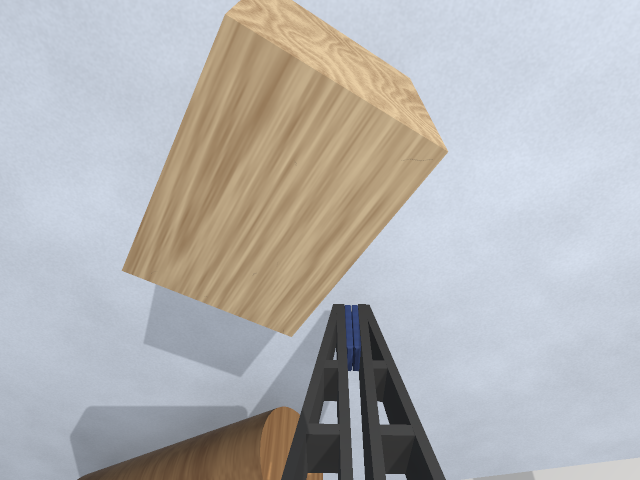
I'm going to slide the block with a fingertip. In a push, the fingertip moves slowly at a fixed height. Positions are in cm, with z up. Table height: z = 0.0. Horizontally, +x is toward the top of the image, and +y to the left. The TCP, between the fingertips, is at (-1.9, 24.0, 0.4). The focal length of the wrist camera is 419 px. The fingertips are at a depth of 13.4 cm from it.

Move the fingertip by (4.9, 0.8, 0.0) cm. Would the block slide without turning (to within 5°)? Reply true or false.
true
